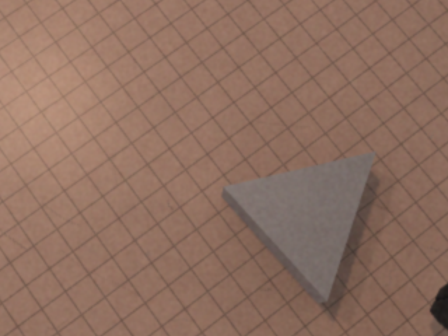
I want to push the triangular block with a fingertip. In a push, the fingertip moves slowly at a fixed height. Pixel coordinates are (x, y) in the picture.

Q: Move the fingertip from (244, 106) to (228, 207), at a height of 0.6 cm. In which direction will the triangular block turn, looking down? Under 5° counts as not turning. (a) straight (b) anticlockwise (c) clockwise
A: b

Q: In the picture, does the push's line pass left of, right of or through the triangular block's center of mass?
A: Left of it
